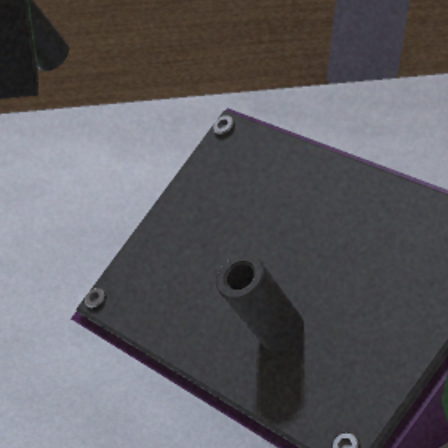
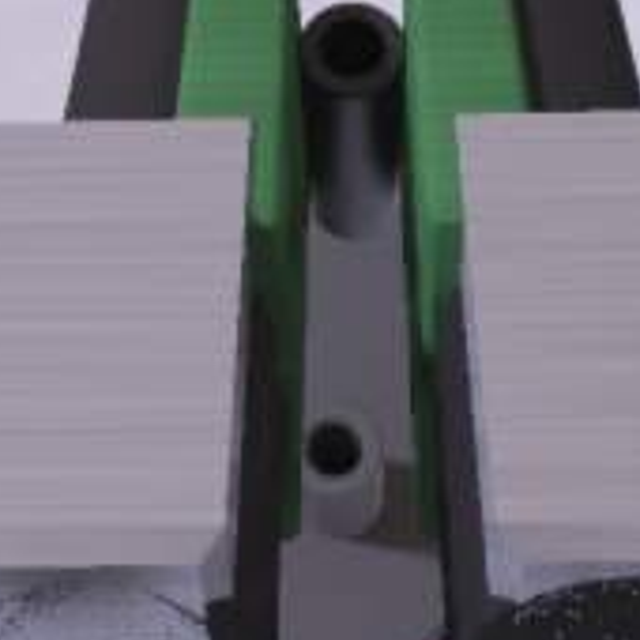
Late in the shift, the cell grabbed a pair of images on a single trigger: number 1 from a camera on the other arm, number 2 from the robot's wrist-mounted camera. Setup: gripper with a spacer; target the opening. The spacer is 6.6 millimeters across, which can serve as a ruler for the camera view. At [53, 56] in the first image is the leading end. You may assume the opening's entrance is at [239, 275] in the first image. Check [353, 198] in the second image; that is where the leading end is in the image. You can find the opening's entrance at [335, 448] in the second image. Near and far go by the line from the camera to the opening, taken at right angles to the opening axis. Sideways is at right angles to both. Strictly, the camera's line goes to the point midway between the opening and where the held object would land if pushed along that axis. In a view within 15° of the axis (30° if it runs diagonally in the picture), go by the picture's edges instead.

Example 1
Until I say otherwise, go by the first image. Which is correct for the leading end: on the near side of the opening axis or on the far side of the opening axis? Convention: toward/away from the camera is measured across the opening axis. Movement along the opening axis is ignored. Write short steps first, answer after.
The first image: leading end at [53, 56], opening at [239, 275]
The second image: leading end at [353, 198], opening at [335, 448]
Let g be the gap along the axis, d the offset away from the first image's camera, and s the offset to the right in the first image
s ≈ -2.0 mm
In the first image it looks 50.4 mm out along the axis: 0.63 g + 0.78 d = 50.4
In the second image it looks 2.7 mm across the axis (right is positive): -0.94 d - 0.34 s = 2.7
Solving: g = 82.7 mm, d = -2.1 mm
=> near side

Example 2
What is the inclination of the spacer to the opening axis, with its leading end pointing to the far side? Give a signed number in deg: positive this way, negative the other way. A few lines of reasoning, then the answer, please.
Leading end at [53, 56]
10 mm back along its center line: [22, 17]
If it were straight, that would be at [22, 17]
The difference has a component of 0.0 px to the near side
At about 3.51 px/mm, that's 0.0 / 3.51 = 0.0 mm
Its tail end leans asin(0.0 / 10) = 0° that way
=> 0

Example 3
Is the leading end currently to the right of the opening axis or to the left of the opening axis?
left
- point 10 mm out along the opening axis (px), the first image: [222, 253]
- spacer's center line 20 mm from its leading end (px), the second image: [352, 75]
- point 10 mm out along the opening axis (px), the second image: [334, 428]
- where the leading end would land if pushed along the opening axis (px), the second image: [357, 456]
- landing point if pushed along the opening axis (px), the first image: [236, 286]

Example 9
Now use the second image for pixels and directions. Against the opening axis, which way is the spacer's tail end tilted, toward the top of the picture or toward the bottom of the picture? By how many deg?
0 degrees
